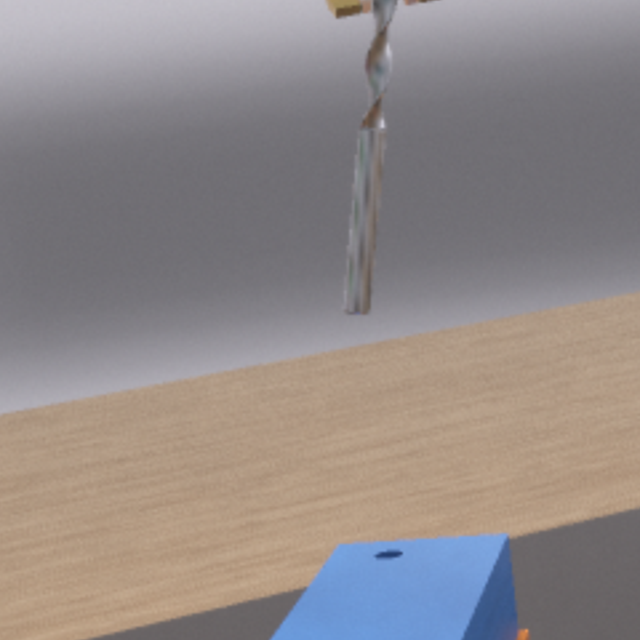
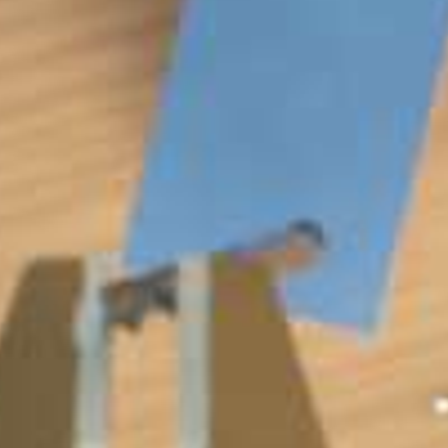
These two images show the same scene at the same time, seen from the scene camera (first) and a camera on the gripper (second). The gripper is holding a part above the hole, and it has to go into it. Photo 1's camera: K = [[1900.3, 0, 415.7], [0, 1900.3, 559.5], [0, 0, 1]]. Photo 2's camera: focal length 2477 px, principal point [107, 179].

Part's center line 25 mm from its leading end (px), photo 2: [229, 273]
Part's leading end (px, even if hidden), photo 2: [300, 249]
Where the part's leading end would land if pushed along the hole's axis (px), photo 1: [387, 558]
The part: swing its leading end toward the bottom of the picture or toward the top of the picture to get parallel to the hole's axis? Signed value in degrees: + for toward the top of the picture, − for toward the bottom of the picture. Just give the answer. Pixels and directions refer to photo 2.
-1
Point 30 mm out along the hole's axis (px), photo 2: [298, 262]
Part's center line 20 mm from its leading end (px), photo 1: [368, 180]
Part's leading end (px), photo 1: [356, 313]
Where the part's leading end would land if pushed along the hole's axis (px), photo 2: [305, 225]
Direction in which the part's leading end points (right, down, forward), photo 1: [-0.10, 0.96, 0.26]
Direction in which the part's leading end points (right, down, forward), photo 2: [0.30, -0.05, 0.95]
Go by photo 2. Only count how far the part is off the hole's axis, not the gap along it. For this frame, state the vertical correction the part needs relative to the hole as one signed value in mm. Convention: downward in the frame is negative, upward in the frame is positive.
-1.8 mm
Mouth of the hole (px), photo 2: [303, 242]
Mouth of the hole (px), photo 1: [388, 554]
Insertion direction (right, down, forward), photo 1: [0.12, 0.95, 0.28]
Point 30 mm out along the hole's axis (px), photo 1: [364, 370]
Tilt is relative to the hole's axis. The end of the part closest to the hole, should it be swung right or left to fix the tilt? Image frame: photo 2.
It should be swung left.
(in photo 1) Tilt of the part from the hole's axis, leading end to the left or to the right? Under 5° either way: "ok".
Left
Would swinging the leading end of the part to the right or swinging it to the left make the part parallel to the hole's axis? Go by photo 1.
Right
